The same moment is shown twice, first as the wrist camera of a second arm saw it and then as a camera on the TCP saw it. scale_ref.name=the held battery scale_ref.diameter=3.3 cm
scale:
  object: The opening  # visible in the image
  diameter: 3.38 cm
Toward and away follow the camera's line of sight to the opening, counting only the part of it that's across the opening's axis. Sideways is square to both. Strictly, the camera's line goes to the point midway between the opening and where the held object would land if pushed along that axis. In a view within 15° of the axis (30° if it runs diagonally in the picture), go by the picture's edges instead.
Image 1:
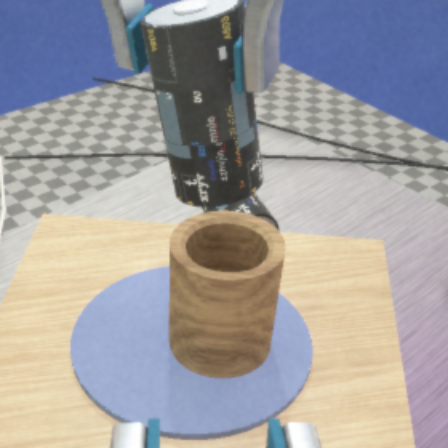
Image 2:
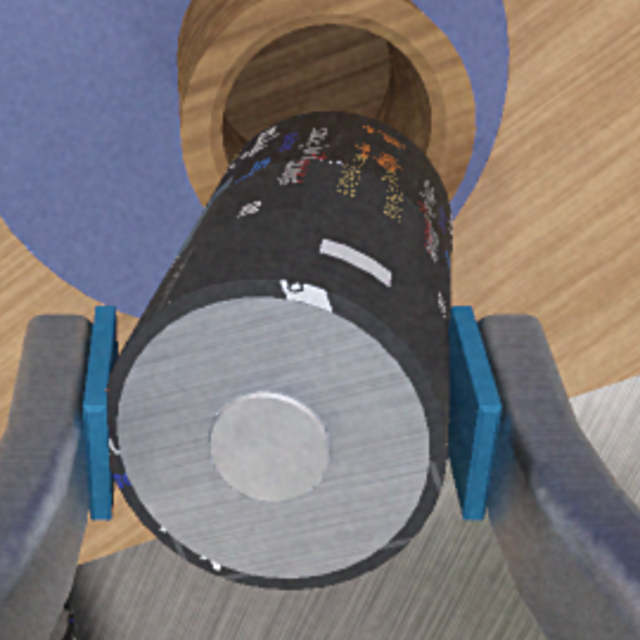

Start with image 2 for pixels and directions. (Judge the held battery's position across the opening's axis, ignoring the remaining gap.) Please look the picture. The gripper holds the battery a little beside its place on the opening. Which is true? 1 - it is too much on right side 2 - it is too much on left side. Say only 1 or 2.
2
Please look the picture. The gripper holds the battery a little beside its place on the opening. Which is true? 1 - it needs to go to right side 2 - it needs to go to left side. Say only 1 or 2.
1
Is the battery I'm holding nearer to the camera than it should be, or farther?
It's farther than it should be.
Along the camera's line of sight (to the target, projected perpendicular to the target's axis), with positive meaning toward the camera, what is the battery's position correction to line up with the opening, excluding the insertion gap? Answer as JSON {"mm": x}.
{"mm": 3.9}
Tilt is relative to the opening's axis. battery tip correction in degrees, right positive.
-12
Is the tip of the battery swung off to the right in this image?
Yes.
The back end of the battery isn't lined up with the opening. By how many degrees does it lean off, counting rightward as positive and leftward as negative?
-12°
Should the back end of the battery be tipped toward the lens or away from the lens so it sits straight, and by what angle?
Away from the lens, 5°
